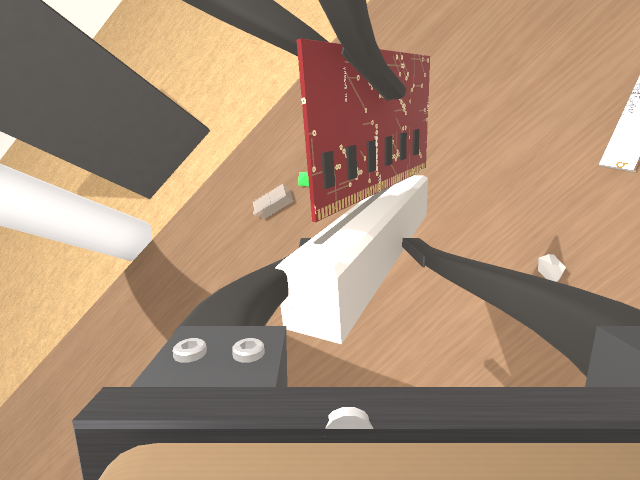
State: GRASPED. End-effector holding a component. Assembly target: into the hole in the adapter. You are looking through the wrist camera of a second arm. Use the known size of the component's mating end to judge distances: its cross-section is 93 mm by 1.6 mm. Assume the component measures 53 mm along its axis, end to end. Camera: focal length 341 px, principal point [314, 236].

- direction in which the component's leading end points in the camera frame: [0.08, 0.93, 0.36]
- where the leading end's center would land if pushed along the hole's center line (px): [381, 201]
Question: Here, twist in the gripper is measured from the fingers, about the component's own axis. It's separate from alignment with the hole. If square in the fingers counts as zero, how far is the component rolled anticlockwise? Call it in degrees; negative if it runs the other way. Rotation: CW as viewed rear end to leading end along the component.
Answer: +2.9
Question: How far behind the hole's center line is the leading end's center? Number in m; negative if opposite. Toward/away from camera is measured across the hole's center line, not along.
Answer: +0.0017
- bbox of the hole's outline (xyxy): [312, 179, 399, 243]
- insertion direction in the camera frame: [0.08, 0.93, 0.36]
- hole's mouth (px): [367, 203]
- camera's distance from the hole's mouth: 14.9 cm
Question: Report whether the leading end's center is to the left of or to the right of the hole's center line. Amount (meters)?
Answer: 0.0062 m right
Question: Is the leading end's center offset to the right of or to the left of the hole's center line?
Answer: right
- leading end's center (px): [381, 189]
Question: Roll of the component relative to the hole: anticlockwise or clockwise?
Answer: clockwise
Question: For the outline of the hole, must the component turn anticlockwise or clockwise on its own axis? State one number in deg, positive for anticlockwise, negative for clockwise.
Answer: +10.7
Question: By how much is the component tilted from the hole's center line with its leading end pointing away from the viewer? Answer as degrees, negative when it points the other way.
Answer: 0.0
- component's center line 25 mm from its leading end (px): [381, 128]
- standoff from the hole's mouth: 0.0052 m
